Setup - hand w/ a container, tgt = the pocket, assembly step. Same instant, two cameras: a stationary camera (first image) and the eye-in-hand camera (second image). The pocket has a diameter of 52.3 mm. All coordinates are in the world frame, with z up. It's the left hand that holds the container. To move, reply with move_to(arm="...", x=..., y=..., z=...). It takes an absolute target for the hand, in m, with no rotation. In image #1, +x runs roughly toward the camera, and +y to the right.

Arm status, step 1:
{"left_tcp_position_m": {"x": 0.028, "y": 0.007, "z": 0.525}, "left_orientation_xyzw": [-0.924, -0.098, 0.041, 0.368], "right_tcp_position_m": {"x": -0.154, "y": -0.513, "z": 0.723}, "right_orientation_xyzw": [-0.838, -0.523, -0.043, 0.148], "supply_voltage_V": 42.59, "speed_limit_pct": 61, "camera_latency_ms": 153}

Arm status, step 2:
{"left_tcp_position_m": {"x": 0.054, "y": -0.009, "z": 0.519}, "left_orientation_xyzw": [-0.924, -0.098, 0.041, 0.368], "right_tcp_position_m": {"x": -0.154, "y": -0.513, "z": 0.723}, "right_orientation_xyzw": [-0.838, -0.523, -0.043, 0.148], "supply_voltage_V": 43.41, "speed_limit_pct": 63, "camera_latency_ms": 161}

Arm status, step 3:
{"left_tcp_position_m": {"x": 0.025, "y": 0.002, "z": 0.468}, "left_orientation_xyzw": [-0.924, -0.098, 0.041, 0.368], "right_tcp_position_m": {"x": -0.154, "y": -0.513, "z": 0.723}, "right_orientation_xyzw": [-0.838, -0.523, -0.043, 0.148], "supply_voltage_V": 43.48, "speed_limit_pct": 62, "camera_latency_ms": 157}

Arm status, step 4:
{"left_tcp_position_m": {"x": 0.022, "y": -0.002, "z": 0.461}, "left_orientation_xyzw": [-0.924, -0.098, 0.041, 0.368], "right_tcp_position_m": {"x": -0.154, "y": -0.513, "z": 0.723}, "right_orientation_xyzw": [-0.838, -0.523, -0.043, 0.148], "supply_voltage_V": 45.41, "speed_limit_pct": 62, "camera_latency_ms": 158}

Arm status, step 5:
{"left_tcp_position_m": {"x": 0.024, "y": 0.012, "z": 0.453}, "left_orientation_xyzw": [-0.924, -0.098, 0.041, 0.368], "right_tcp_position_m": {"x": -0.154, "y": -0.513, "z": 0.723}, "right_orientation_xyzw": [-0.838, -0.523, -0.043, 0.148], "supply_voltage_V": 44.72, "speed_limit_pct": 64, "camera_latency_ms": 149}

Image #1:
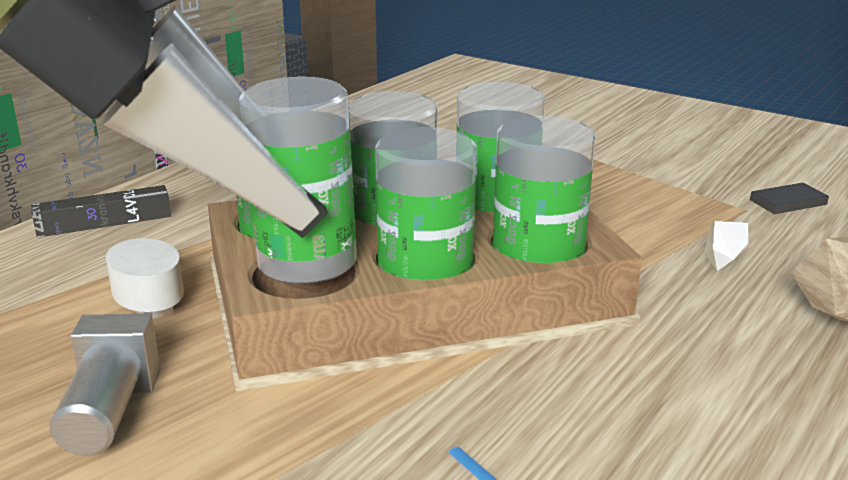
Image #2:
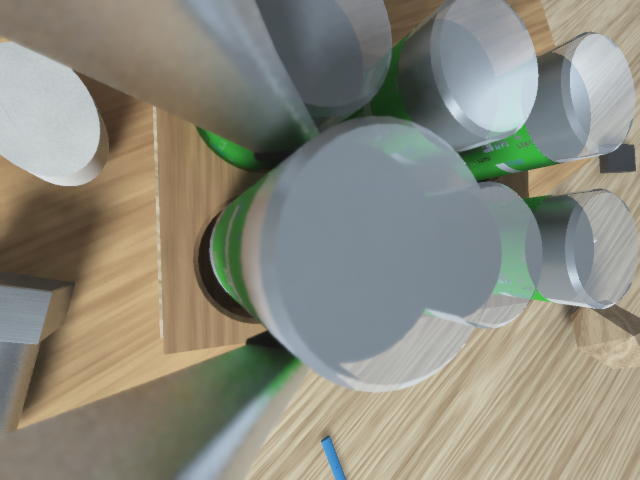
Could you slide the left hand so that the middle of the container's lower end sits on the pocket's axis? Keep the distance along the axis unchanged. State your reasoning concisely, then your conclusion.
Now at {"x": 0.024, "y": 0.012, "z": 0.453}
Move by {"x": 0.004, "y": -0.002, "z": 0.000}
x: 0.024 + 0.004 = 0.028
y: 0.012 - 0.002 = 0.010
z: 0.453 + 0.000 = 0.453
Answer: move_to(arm="left", x=0.028, y=0.010, z=0.453)

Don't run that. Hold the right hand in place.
move_to(arm="right", x=-0.154, y=-0.513, z=0.723)
